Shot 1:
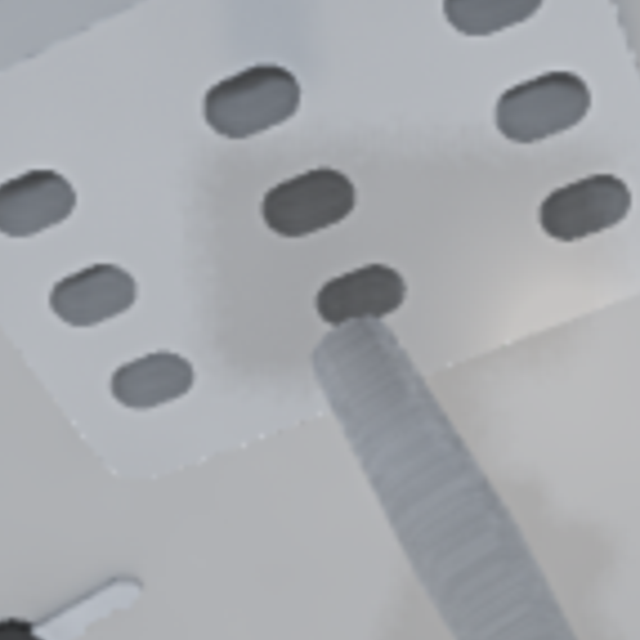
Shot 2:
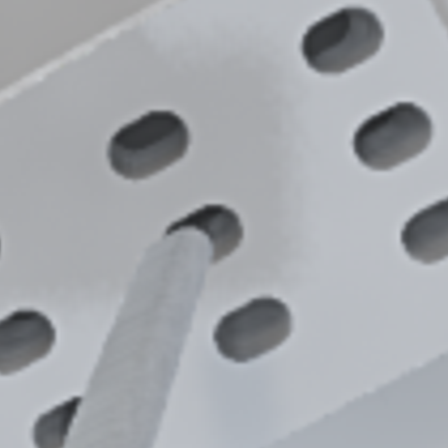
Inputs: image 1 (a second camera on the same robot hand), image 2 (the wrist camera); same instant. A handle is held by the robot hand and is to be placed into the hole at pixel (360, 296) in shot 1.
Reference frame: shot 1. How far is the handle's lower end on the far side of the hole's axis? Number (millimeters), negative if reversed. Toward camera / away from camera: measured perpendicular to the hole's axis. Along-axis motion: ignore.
-12
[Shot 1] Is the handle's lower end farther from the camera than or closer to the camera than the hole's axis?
closer
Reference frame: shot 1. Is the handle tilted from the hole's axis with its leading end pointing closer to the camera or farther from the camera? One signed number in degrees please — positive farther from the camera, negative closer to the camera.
+11.0
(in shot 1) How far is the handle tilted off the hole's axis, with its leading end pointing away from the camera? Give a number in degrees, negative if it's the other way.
+11.0
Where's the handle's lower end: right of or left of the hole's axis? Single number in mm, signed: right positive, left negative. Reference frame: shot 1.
-3
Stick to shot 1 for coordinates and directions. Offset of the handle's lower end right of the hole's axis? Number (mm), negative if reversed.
-3
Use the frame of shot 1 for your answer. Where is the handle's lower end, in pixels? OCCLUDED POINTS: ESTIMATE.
(344, 337)
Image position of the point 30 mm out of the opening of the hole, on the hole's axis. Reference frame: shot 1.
(369, 421)
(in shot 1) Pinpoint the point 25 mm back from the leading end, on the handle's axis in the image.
(393, 423)
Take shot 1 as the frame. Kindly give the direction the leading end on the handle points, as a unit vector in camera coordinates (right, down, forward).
[-0.22, -0.44, 0.87]
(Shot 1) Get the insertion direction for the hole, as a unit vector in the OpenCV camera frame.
[-0.02, -0.62, 0.78]
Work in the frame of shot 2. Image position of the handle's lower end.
(180, 245)
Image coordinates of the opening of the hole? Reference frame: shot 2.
(148, 145)
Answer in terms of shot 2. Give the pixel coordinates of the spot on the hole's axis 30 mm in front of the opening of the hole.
(151, 174)
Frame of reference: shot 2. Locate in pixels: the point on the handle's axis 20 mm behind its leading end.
(158, 306)
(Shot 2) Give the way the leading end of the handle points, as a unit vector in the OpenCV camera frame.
[0.18, -0.58, 0.80]
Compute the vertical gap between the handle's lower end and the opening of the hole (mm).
27
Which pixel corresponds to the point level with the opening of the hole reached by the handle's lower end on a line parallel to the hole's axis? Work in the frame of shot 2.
(174, 211)
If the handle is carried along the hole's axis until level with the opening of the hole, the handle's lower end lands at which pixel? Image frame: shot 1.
(338, 232)
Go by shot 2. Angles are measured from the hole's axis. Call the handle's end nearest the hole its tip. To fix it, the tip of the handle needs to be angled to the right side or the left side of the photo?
It needs to be angled to the left side.
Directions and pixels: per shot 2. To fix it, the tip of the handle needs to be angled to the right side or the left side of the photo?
It needs to be angled to the left side.
